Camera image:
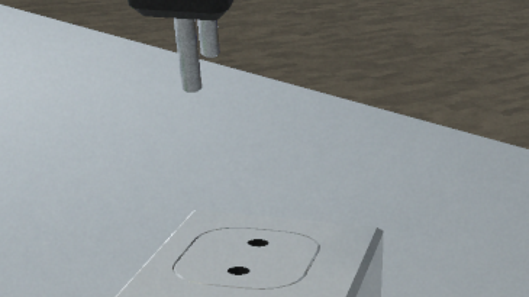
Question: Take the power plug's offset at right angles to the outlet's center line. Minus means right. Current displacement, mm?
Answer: 9.7 mm

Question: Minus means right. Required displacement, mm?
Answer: -9.7 mm

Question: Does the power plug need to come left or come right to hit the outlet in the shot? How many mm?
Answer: Right, 9.7 mm

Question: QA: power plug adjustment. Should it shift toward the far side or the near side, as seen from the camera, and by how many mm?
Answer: Near side, 2.8 mm

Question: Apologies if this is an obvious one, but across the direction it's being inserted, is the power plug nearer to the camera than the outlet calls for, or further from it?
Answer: further

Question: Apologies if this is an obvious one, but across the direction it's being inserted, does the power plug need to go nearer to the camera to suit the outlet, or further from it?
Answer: nearer

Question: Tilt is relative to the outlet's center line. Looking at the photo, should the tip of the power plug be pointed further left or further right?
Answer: It should be pointed further left.

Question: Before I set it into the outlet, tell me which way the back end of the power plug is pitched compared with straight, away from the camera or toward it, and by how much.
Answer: Toward the camera by 11°

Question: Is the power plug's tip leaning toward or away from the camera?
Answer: It's leaning away from the camera.

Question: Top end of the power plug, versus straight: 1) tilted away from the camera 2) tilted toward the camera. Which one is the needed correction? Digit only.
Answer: 1

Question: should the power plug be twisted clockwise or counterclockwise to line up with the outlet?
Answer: clockwise

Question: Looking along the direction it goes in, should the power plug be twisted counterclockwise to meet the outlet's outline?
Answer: No.
